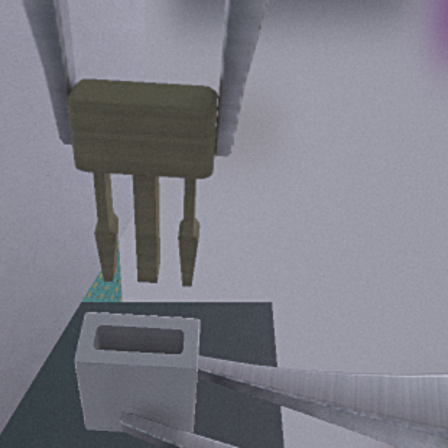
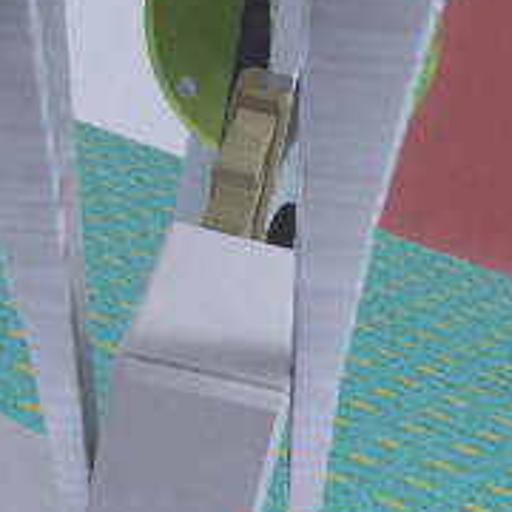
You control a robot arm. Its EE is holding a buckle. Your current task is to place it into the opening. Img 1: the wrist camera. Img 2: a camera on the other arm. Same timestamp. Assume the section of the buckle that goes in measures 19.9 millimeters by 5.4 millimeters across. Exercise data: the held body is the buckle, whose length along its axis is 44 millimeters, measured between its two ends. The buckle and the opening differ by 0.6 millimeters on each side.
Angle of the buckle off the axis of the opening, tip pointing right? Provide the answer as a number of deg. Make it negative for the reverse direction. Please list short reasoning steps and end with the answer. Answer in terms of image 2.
Tip at (220, 240)
30 mm back along its center line: (245, 172)
If it were straight, that would be at (240, 168)
The difference has a component of 6.2 px right
At about 6.95 px/mm, that's 6.2 / 6.95 = 0.9 mm
Its tail end leans asin(0.9 / 30) = 2° that way, so its tip points left
=> -2
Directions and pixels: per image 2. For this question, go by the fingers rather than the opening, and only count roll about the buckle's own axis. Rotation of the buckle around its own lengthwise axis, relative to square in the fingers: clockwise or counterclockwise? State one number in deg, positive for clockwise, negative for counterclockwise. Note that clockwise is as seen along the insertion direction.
-1
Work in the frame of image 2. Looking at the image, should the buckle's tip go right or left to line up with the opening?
Right
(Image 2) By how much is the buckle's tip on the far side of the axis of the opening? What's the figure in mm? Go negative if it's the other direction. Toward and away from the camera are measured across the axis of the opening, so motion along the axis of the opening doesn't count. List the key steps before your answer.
Image 2: tip at (220, 240), opening at (209, 360)
Image 1: tip at (149, 273), opening at (139, 339)
Let g be the gap along the axis, d the offset away from image 2's camera, and s the offset to the right in image 2
s ≈ -2.1 mm
In image 2 it looks 14.7 mm out along the axis: 0.44 g - 0.9 d - 0.02 s = 14.7
In image 1 it looks 12.6 mm out along the axis: 0.54 g + 0.11 d + 0.84 s = 12.6
Solving: g = 27.2 mm, d = -3.0 mm
=> -3.0
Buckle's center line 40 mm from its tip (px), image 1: (144, 114)
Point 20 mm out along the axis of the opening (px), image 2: (226, 288)
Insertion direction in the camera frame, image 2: [-0.01, 0.51, -0.86]
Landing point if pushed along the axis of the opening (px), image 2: (196, 331)
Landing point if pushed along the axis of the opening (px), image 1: (150, 347)
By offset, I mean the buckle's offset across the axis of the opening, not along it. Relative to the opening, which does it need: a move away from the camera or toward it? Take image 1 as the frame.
away
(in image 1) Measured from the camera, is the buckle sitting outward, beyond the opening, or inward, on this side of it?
Inward
